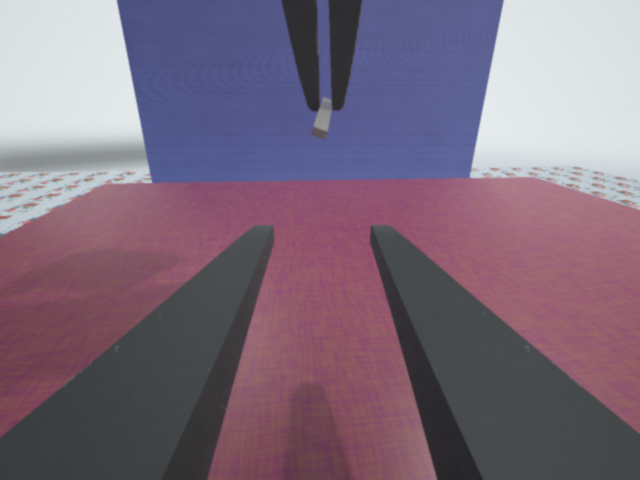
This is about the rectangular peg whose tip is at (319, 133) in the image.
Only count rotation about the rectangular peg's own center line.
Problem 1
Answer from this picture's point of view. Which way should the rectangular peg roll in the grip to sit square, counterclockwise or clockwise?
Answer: counterclockwise
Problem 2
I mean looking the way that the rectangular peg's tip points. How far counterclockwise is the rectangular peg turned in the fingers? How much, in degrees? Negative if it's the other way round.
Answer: 24.0
